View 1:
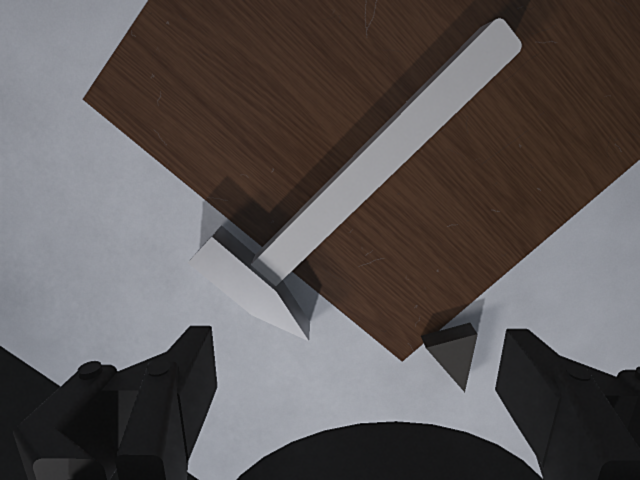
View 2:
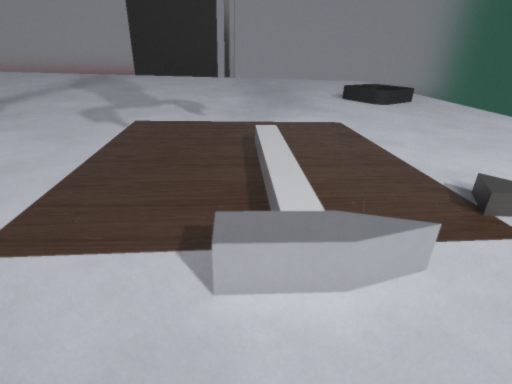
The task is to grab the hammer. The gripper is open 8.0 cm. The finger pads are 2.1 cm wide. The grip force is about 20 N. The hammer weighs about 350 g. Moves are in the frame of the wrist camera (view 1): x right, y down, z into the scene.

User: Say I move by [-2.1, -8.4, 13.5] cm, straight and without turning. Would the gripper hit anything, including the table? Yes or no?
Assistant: Yes

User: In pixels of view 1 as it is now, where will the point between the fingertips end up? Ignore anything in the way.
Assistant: [303, 159]
